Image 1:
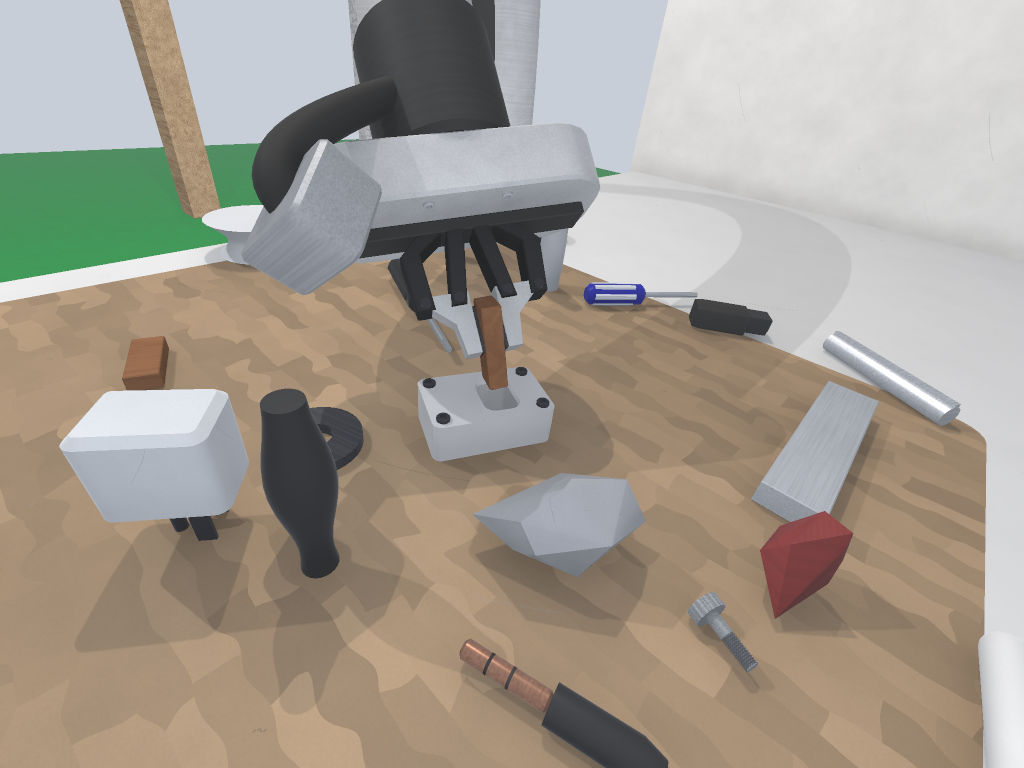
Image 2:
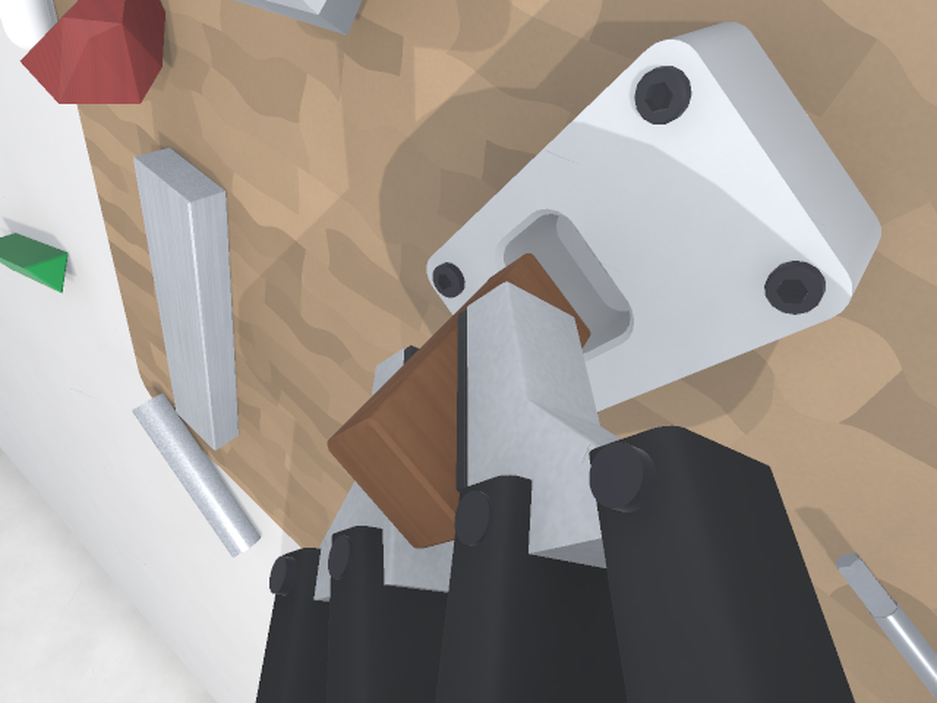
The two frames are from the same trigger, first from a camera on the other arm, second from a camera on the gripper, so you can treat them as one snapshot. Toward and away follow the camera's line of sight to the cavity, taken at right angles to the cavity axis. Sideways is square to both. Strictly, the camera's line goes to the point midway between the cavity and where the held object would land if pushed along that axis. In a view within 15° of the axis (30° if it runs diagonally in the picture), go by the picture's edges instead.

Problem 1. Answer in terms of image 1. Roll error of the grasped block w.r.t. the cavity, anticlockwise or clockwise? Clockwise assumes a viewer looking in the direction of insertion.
Clockwise

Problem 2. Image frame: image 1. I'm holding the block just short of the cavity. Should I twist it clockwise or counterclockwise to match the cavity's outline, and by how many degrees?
Counterclockwise, 3 degrees.

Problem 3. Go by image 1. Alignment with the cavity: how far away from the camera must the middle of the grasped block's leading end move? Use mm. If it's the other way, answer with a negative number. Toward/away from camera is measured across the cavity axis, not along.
+1

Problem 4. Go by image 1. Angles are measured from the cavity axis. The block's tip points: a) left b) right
b

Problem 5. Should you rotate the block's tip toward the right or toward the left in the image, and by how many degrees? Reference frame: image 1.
Toward the left, 10°

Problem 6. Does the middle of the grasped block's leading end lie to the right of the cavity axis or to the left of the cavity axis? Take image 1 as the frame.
Left

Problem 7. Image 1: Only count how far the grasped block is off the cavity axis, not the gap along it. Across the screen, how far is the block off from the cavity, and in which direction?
2 mm to the left

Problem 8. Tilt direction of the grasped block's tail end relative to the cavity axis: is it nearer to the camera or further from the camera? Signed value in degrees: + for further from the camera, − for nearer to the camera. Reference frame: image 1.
+4

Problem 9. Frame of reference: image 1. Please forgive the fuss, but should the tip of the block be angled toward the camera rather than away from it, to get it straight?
No
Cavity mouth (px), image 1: (497, 394)
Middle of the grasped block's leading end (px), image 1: (495, 381)
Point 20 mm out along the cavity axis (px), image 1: (500, 360)
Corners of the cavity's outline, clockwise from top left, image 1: (474, 383), (504, 379), (520, 405), (488, 410)
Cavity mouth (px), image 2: (560, 289)
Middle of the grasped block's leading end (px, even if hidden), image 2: (540, 305)
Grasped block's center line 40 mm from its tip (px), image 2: (396, 488)
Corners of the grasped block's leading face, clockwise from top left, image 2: (491, 279), (531, 253), (590, 332), (548, 353)
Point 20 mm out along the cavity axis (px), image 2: (486, 346)
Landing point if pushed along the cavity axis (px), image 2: (567, 284)
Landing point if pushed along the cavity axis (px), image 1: (493, 394)
